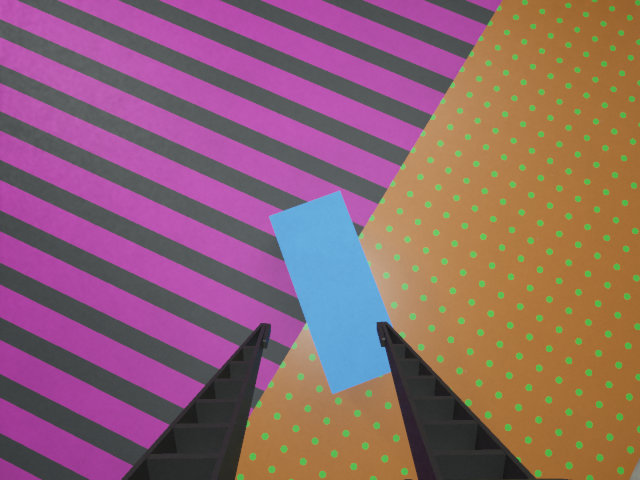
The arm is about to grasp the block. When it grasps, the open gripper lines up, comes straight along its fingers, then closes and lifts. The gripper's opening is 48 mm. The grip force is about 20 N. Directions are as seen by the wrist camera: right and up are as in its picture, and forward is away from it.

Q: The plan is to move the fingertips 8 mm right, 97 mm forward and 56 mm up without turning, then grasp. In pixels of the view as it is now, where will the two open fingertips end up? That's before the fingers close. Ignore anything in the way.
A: (299, 216) and (368, 214)

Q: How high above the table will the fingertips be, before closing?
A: 67 mm

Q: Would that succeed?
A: No.

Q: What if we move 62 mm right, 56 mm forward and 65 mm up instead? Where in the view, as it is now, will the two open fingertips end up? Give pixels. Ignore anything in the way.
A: (386, 197) and (467, 196)

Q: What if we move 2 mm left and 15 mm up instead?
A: (266, 293) and (372, 291)

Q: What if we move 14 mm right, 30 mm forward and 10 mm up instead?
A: (304, 295) and (394, 294)

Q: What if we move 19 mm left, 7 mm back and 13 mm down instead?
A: (226, 359) and (335, 358)

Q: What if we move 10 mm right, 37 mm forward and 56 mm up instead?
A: (297, 209) and (385, 208)

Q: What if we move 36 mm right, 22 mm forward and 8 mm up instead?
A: (346, 301) and (440, 300)

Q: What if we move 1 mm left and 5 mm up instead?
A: (269, 316) and (374, 314)

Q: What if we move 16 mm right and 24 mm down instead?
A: (305, 378) and (410, 377)
